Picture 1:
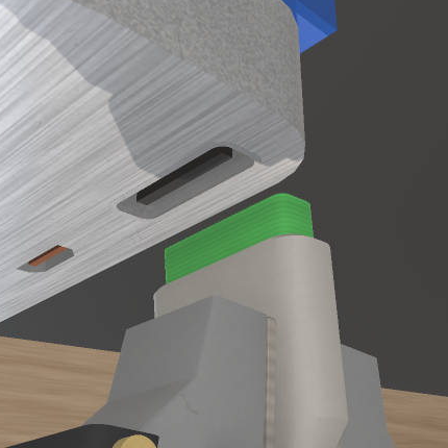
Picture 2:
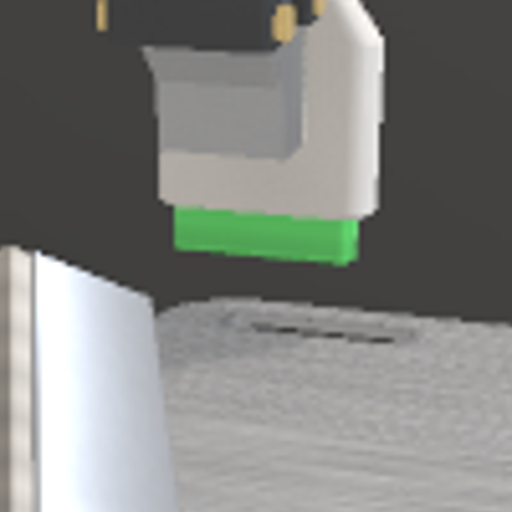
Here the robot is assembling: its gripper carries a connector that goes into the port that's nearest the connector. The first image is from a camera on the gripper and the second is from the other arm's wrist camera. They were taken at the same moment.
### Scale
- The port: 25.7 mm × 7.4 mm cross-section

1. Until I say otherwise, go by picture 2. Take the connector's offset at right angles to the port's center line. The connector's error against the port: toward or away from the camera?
Away
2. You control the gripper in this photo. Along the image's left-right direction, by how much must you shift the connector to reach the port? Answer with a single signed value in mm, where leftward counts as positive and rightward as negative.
-8 mm
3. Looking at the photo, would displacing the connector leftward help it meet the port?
No
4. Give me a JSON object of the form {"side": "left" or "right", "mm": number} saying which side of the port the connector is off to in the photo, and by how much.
{"side": "left", "mm": 8}
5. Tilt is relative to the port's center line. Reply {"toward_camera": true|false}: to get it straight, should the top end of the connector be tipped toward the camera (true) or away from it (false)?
{"toward_camera": true}
